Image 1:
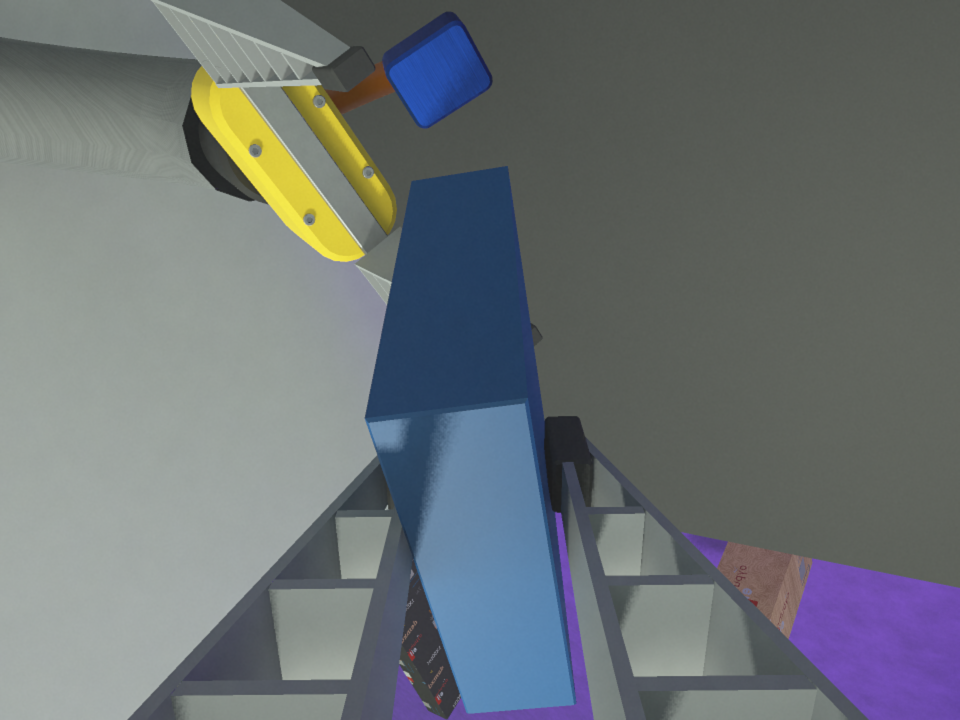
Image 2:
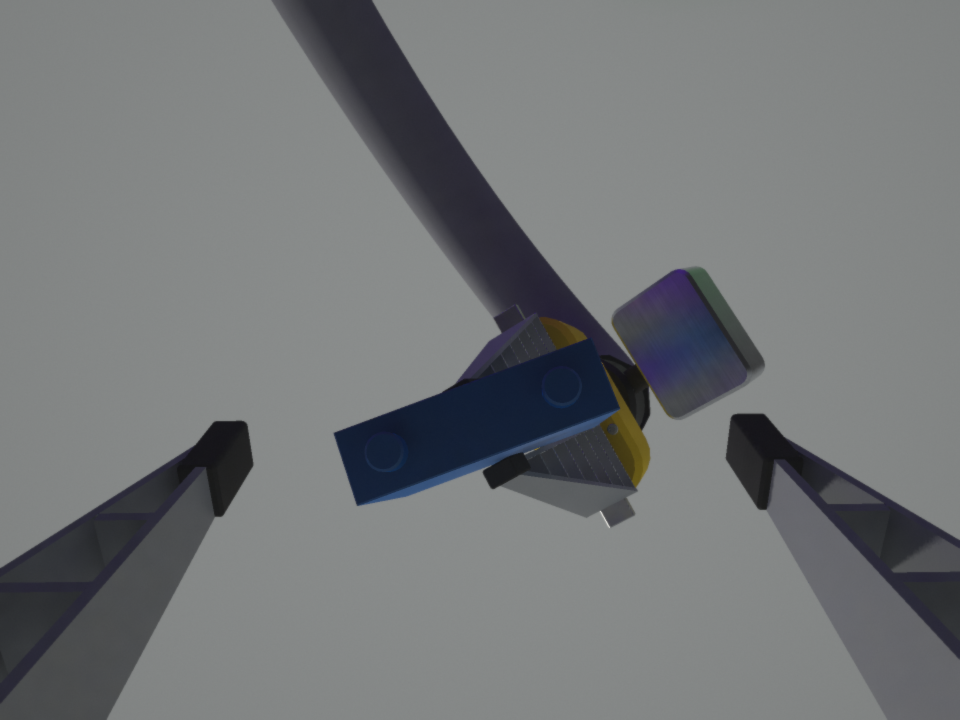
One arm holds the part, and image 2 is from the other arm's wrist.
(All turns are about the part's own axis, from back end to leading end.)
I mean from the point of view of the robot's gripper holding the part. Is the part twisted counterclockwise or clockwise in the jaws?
counterclockwise
